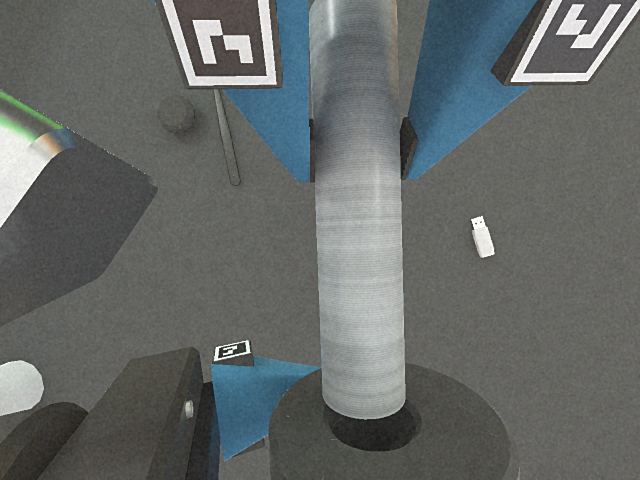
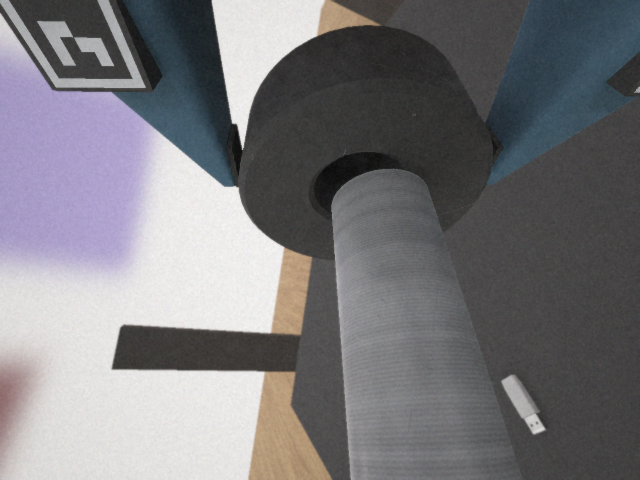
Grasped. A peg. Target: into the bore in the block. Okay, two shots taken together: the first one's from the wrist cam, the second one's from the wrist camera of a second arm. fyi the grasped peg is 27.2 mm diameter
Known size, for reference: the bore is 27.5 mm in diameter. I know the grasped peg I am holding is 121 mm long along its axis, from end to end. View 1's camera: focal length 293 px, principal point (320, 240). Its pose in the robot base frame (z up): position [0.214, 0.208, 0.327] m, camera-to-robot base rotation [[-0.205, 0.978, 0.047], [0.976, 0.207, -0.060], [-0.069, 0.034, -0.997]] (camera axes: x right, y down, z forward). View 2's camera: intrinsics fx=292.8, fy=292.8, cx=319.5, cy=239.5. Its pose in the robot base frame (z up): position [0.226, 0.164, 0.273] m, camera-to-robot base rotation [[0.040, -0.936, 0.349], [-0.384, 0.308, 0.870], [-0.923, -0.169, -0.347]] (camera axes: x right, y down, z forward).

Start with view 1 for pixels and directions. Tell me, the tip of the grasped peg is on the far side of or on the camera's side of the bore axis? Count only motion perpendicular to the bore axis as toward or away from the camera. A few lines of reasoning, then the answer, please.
View 1: tip at (363, 392), bore at (370, 414)
View 2: tip at (379, 204), bore at (360, 193)
Let g be the gap along the axis, d the offset away from view 1's camera, and s the offset to the right in view 1
s ≈ -2.3 mm
In view 1 it looks 6.2 mm out along the axis: 0.83 g + 0.56 d + 0.01 s = 6.2
In view 2 it looks 4.6 mm across the axis (right is positive): 0.78 d - 0.63 s = 4.6
Solving: g = 4.8 mm, d = 4.0 mm
Final answer: Far side

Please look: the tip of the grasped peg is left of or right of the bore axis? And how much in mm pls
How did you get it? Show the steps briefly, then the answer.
Tip at (363, 392), bore at (370, 414)
Gap along the axis ≈ 4.8 mm
Pushed straight in, it lands at (363, 406)
Its miss has a component of 7.1 px left
Scale that way ≈ 3.1 px/mm
Offset = 7.1 / 3.1 = 2.3 mm
Final answer: Left, 2.3 mm
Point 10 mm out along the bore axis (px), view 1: (370, 383)
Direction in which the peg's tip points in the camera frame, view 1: [0.04, 1.00, 0.05]
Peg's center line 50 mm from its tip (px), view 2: (417, 407)
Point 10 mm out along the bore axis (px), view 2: (365, 220)
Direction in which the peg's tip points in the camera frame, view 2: [-0.03, -0.83, 0.55]
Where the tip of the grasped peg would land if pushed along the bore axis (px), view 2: (376, 192)
